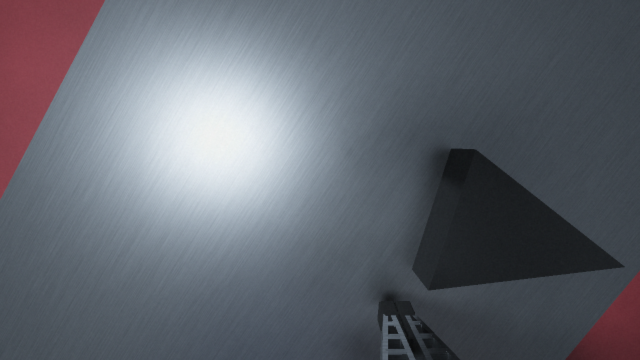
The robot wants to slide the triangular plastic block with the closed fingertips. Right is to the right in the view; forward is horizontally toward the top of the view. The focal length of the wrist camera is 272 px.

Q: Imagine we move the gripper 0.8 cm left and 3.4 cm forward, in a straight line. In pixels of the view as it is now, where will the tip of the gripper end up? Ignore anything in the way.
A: (378, 245)

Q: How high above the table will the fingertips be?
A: 0.8 cm

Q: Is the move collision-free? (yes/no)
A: yes
